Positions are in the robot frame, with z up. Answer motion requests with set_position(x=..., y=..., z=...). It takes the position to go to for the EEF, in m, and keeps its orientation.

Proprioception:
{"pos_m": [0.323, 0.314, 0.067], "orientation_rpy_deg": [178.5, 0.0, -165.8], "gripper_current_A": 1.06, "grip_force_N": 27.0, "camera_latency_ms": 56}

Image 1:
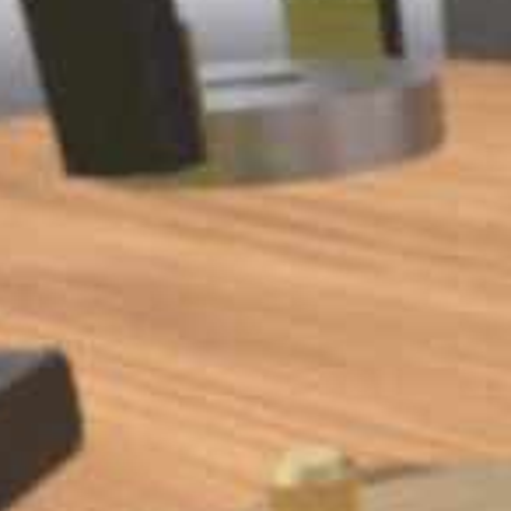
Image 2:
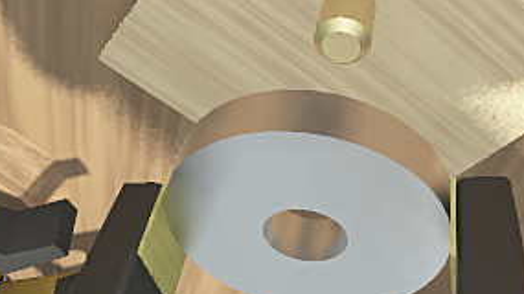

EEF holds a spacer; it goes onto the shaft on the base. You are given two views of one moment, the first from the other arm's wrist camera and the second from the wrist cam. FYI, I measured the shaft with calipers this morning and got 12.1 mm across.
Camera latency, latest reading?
56 ms
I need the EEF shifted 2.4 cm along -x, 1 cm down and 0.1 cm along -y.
set_position(x=0.299, y=0.313, z=0.057)
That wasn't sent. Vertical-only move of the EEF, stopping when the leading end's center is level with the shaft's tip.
set_position(x=0.323, y=0.314, z=0.027)
